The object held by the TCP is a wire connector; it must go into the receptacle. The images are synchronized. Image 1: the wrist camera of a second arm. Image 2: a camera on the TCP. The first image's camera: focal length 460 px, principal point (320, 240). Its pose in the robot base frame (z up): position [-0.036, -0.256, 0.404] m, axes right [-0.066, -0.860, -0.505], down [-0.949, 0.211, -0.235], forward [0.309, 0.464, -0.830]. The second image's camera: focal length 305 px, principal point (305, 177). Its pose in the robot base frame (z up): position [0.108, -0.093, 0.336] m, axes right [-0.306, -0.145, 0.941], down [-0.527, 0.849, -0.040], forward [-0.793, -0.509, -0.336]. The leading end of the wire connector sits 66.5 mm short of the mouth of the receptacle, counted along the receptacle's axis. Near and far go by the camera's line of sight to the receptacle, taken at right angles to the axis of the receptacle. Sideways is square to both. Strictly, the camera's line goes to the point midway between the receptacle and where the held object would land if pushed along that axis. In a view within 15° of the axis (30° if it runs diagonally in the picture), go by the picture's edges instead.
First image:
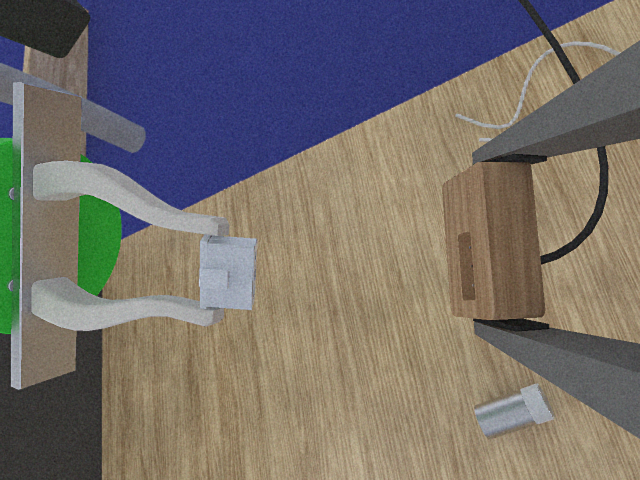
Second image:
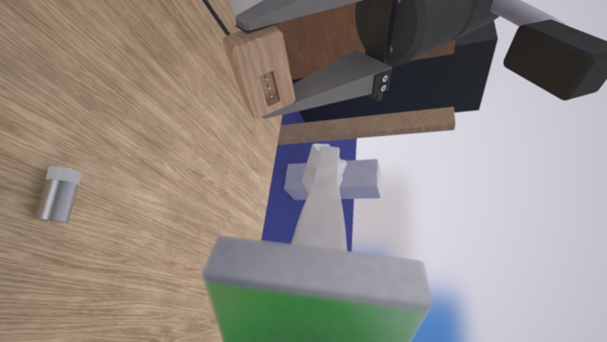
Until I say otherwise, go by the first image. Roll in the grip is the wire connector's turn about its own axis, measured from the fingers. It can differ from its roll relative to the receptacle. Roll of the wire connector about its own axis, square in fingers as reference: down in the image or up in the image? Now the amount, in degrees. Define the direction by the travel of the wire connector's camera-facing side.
Down, 13°
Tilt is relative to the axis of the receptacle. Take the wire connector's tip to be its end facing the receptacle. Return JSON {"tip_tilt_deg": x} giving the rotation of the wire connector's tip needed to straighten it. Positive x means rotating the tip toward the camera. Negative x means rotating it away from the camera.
{"tip_tilt_deg": -5}
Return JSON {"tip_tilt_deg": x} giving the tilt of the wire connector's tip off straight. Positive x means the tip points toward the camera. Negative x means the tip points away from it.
{"tip_tilt_deg": 5}
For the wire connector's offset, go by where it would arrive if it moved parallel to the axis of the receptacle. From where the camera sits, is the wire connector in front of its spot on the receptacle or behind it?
behind
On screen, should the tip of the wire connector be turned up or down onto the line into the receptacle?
up
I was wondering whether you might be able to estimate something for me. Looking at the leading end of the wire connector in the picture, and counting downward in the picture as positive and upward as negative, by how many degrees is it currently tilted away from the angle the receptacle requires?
+6°
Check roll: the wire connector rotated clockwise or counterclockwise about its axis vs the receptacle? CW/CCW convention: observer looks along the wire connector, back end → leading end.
Clockwise
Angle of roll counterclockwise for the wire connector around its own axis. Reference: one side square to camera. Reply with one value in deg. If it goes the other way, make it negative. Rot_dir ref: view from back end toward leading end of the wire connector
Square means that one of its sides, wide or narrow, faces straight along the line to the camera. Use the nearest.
-24
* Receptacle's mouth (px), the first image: (466, 266)
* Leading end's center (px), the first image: (254, 274)
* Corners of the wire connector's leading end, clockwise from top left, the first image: (257, 238), (254, 298), (251, 311), (254, 247)
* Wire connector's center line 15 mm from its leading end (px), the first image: (206, 270)
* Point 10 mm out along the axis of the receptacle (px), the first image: (436, 267)
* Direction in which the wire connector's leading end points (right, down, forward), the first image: [1.00, 0.08, 0.05]
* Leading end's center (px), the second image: (314, 163)
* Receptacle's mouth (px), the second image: (270, 89)
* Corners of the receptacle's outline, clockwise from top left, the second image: (258, 76), (273, 70), (280, 101), (267, 106)
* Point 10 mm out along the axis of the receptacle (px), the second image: (277, 97)
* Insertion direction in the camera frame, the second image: [-0.46, -0.65, 0.61]
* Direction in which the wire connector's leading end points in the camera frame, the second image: [-0.37, -0.61, 0.70]
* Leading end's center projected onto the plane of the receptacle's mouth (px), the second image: (261, 93)
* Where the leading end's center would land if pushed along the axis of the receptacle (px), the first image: (458, 267)
